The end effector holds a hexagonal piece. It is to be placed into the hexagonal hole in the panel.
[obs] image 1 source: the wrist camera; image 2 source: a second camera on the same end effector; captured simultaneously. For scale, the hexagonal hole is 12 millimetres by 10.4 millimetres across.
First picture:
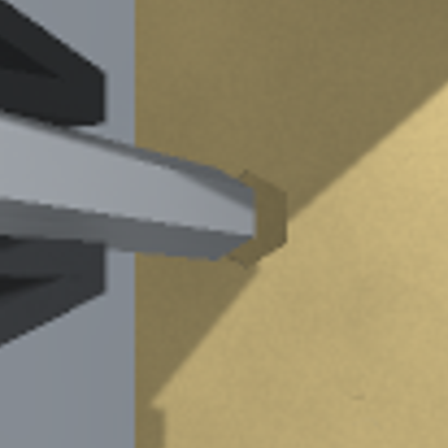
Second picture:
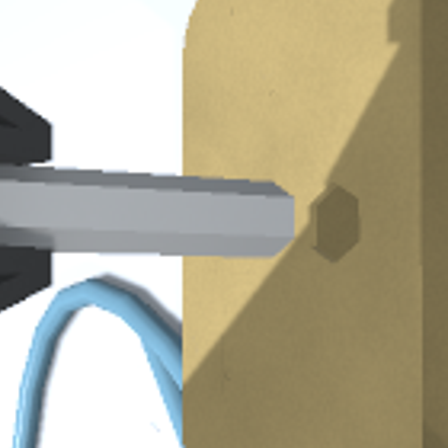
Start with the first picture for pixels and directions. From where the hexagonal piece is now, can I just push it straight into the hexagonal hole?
Yes. It's lined up and straight, so guide it straight in.

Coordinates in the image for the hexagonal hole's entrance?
(247, 219)

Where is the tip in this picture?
(216, 214)

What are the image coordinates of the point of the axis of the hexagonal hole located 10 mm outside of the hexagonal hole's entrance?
(218, 213)

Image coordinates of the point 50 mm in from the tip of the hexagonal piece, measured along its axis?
(8, 176)

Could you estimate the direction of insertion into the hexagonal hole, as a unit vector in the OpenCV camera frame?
[0.44, 0.01, 0.90]

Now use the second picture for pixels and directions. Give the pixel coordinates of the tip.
(272, 219)

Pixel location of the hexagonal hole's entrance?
(333, 223)

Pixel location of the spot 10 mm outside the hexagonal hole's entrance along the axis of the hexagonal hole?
(278, 220)

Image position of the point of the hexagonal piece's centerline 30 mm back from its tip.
(84, 211)

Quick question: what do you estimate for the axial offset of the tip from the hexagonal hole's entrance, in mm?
10.9 mm

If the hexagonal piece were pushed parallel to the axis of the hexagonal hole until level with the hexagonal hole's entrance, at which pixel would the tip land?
(332, 222)

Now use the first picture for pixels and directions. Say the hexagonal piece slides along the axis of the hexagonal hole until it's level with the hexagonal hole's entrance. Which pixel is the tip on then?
(247, 219)

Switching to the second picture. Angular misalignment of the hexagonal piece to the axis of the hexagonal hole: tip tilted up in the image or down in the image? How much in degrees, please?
0°
